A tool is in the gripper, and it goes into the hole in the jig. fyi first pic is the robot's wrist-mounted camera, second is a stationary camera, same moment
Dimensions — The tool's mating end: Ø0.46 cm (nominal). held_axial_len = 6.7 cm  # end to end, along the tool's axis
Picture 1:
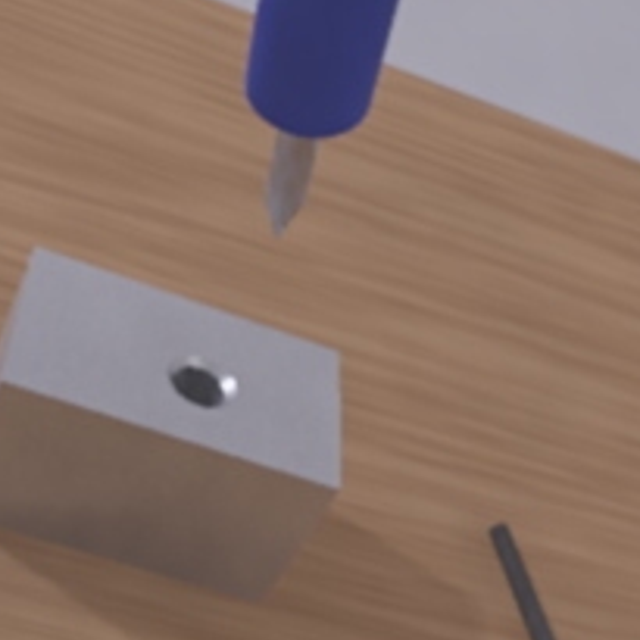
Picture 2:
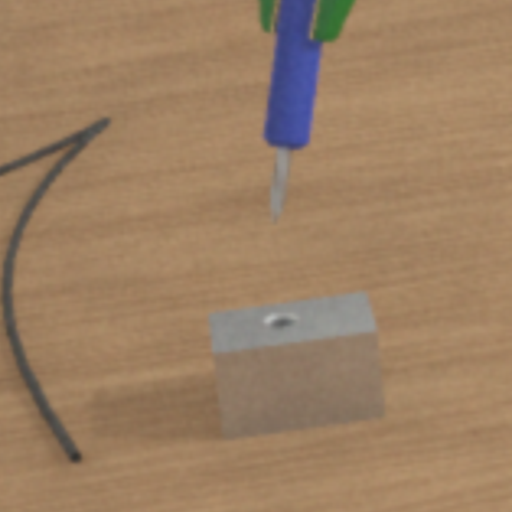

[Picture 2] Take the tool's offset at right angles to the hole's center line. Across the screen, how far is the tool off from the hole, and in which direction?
1 mm to the right
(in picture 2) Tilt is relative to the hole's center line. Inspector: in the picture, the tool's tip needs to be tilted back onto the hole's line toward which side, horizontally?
Right
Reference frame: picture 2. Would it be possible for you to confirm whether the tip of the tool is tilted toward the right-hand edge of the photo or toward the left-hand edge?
It is tilted toward the left-hand edge.
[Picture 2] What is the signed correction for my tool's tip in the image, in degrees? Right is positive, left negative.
14°
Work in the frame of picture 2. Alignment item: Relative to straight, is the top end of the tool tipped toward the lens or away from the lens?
The top end is tipped 16° away from the lens.
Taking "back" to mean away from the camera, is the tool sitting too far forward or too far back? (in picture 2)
too far back
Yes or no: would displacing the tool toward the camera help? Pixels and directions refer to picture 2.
Yes
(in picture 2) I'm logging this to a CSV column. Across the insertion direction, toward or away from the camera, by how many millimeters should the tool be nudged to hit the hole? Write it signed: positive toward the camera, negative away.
3
